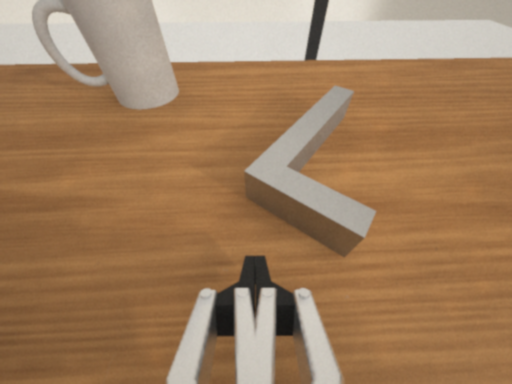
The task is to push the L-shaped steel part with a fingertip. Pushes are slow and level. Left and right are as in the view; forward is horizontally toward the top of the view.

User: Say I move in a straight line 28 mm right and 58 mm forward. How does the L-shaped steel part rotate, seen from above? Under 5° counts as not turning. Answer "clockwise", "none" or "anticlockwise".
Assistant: none

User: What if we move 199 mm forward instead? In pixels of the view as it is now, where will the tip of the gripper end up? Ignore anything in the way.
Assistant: [255, 95]

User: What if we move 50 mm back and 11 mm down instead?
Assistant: [254, 383]

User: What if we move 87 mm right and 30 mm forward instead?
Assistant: [385, 221]

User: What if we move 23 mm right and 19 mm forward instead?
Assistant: [291, 237]
